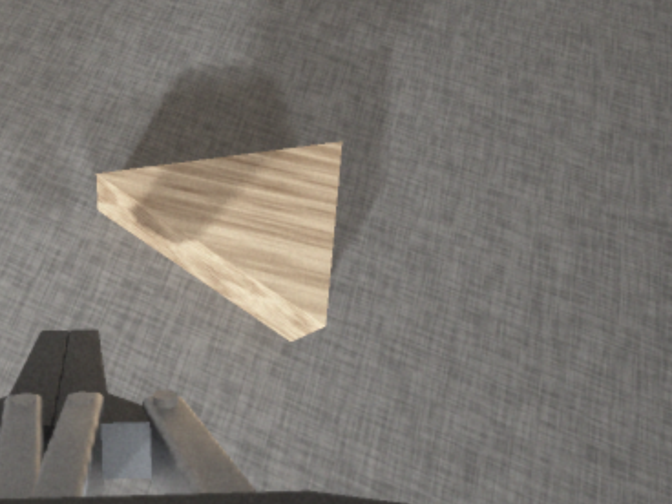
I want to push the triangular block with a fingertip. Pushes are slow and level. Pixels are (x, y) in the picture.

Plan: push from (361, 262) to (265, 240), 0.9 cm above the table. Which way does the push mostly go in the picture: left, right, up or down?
left

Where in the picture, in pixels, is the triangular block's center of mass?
(241, 226)

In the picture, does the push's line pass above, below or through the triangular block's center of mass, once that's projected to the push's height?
Through it

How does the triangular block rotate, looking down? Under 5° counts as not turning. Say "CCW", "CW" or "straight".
straight
